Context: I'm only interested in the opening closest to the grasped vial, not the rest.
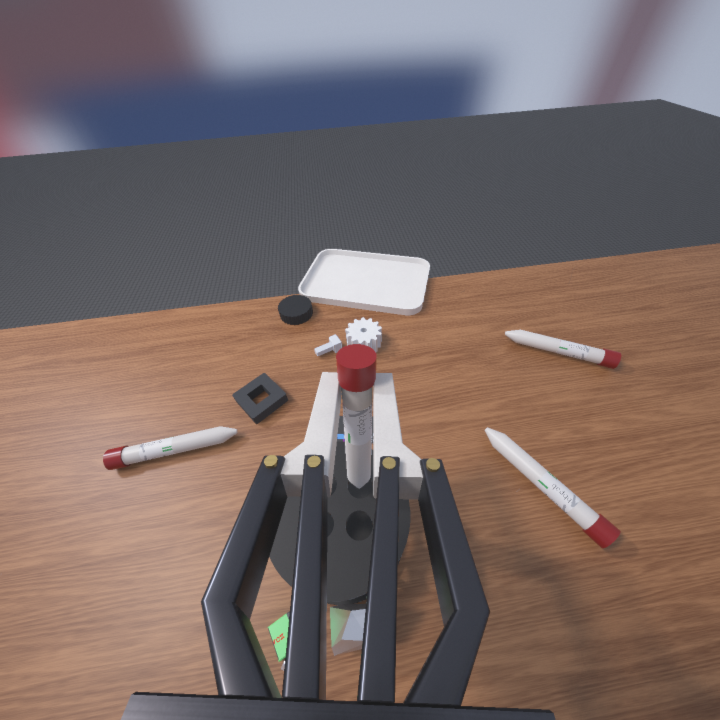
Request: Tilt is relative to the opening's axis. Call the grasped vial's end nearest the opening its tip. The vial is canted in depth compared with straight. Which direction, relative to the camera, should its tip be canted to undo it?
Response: Away from the camera

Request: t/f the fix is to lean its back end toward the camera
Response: true

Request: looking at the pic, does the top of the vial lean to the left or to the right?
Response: right

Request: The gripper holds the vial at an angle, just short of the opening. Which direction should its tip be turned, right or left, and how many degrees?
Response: Right, 3.0 degrees

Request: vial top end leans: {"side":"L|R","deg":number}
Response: {"side":"R","deg":3.0}
